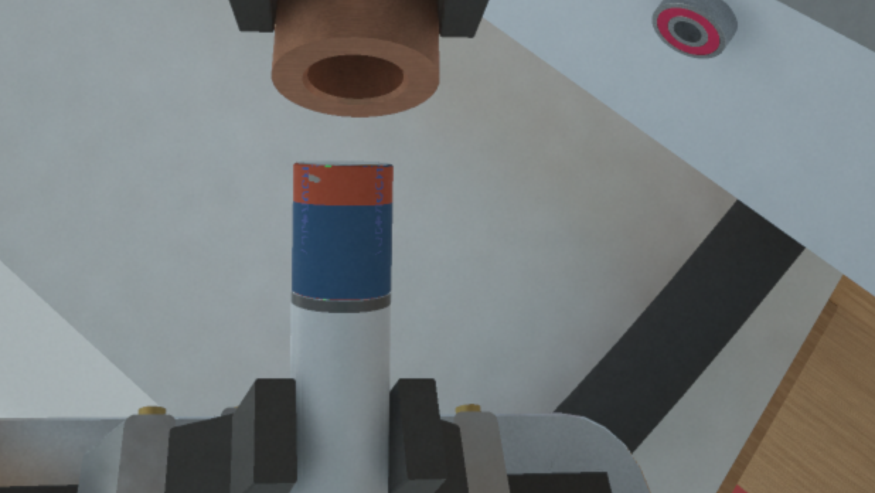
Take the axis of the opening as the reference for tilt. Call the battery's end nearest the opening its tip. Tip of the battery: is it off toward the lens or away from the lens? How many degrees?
Toward the lens, 24.0°
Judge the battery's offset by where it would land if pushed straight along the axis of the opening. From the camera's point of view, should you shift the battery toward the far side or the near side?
The far side
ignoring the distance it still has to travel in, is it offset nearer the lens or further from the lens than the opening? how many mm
nearer the lens, 4.1 mm
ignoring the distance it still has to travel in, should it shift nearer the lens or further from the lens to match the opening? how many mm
further from the lens, 4.1 mm
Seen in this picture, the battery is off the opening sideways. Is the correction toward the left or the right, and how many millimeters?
Toward the right, 1.4 mm
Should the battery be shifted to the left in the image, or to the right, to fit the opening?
It should be shifted to the right.
